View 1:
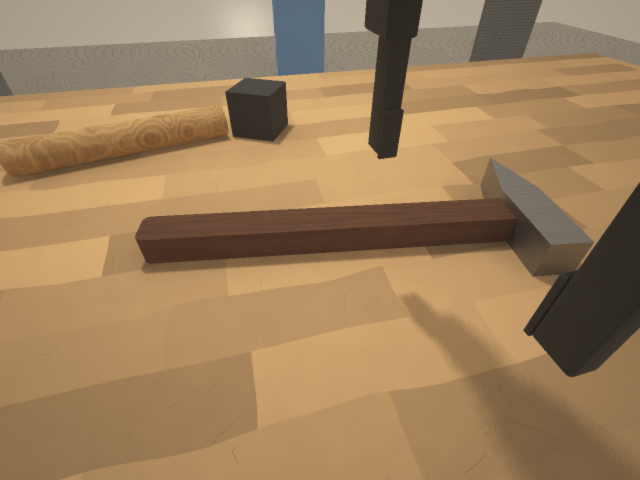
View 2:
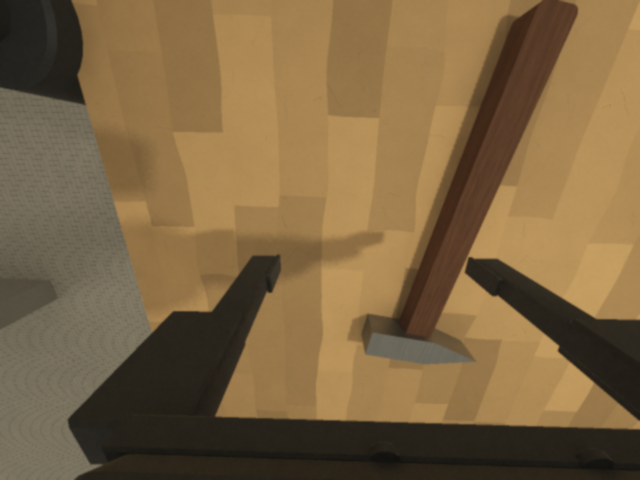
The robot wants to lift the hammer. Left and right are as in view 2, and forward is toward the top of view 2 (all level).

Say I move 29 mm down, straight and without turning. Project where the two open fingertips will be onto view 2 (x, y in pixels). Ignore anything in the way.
(288, 243) and (441, 245)

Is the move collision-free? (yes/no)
yes
